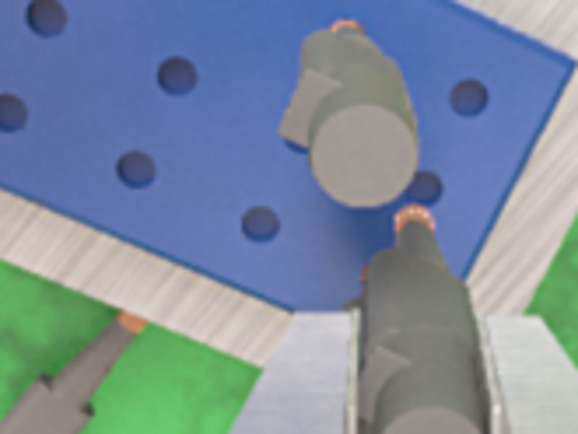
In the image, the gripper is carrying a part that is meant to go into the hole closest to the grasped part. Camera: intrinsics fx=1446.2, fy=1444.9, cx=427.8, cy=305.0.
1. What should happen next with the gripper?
Tilt the part's back end 3 degrees right, pivoting on its tip. Shift the part 2.8 mm right and 1.7 mm to the near side. Then slide it straight in.
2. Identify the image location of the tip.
(414, 223)
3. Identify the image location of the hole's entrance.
(423, 189)
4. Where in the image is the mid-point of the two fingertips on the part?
(416, 335)
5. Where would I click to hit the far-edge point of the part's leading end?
(418, 241)
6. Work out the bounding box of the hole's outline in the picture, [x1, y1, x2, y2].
[404, 170, 442, 208]
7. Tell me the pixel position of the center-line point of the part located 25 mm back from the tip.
(418, 276)
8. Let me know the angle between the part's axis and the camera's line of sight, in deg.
17
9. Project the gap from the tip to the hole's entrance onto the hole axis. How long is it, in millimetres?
11.2 mm
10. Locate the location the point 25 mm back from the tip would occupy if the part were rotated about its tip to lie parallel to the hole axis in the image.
(426, 274)
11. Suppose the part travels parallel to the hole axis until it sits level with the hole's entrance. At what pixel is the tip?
(409, 203)
